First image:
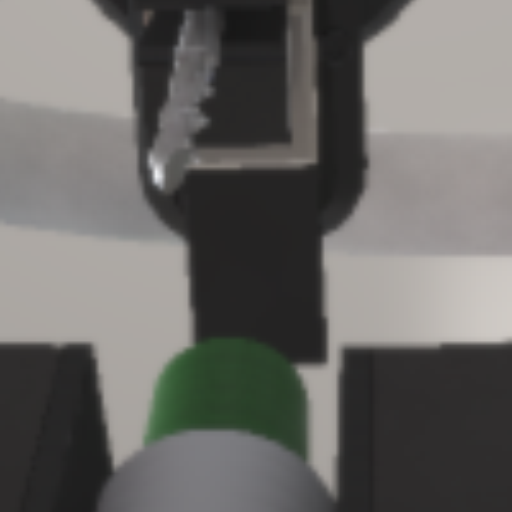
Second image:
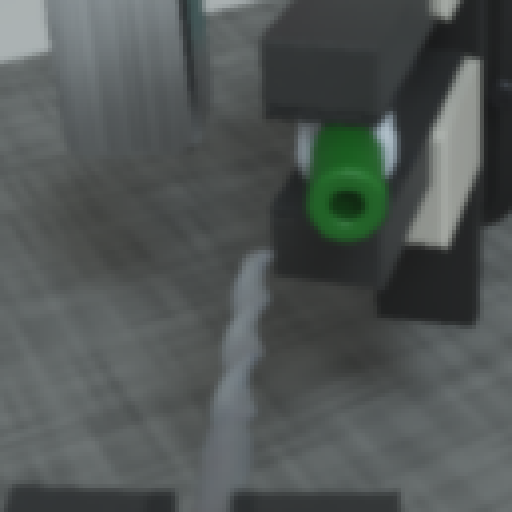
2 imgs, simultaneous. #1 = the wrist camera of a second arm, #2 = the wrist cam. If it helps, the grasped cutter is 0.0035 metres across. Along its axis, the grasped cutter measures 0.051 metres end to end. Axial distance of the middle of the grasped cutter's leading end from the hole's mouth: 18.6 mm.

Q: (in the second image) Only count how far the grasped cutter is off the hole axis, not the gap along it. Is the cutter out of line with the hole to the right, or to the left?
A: left

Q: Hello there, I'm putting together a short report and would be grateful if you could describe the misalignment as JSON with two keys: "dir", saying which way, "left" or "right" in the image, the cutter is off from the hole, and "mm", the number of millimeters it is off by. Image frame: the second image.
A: {"dir": "left", "mm": 9}

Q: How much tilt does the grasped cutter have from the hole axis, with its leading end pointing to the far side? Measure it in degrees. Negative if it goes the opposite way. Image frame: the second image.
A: 1

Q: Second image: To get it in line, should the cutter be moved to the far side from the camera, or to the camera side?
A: To the far side from the camera, 3 mm.

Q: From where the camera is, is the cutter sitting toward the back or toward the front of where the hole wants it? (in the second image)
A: front
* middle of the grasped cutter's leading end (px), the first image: (174, 171)
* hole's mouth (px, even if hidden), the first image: (231, 403)
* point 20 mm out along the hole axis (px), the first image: (243, 278)
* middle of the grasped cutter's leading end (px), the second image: (257, 259)
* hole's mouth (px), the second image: (347, 207)
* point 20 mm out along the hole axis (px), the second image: (348, 303)
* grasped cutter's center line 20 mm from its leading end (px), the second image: (239, 376)
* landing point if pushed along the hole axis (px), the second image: (267, 175)
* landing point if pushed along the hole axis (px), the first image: (148, 270)
